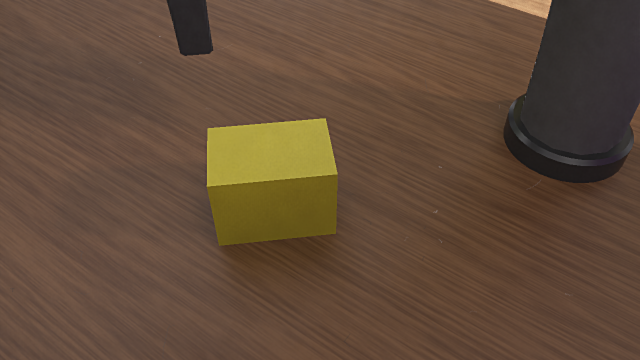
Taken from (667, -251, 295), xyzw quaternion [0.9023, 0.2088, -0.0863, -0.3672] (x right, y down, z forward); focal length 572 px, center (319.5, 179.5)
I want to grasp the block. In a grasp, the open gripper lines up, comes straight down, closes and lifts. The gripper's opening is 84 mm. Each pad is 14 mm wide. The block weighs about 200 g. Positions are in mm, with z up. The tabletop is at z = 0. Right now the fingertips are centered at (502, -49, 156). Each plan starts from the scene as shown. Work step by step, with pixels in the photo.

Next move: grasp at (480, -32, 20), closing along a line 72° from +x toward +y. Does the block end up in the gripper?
Open fingertips: (165, 201) and (262, 139)
Their height above the table: 20 mm
Way in: clear.
The fingers overlap it by 36 mm from their tips.
They meet a corner or a slope.
That's too steep for friction to hold.
Answer: No

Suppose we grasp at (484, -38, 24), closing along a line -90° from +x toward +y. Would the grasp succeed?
Open fingertips: (178, 213) and (248, 134)
Their height above the table: 24 mm
Way in: clear.
The fingers overlap it by 32 mm from their tips.
They meet a corner or a slope.
That's too steep for friction to hold.
Answer: No

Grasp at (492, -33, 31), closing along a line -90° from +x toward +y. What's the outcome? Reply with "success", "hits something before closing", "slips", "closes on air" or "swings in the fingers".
Open fingertips: (191, 205) and (260, 126)
Their height above the table: 31 mm
Way in: clear.
The fingers overlap it by 25 mm from their tips.
They meet a corner or a slope.
That's too steep for friction to hold.
Answer: slips

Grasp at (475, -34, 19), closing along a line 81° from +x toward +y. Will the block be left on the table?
Open fingertips: (163, 206) and (248, 136)
Their height above the table: 19 mm
Way in: clear.
The fingers overlap it by 37 mm from their tips.
They meet a corner or a slope.
That's too steep for friction to hold.
Answer: Yes.

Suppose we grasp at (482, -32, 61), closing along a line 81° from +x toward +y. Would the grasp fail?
Open fingertips: (161, 160) and (253, 90)
Their height above the table: 61 mm
Way in: clear.
Between the pads: nothing. They close 5 mm short of it.
Answer: Yes.
